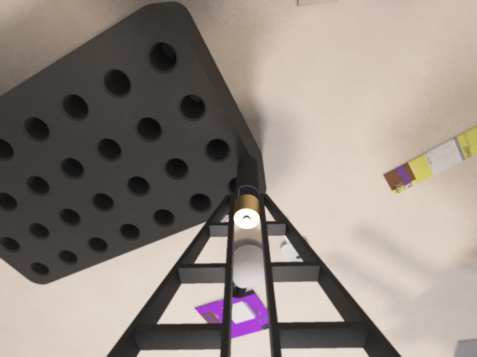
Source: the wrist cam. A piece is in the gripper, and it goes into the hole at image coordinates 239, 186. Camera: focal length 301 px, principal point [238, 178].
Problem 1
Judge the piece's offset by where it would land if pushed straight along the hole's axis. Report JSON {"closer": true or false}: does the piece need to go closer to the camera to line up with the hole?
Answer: {"closer": false}
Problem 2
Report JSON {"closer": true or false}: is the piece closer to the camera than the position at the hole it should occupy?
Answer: {"closer": true}
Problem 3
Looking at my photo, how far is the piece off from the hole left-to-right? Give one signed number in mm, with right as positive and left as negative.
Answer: +4.5 mm
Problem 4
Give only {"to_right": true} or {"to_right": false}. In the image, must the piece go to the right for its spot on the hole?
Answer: {"to_right": false}
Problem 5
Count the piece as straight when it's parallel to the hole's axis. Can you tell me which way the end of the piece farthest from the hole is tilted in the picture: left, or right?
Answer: Left
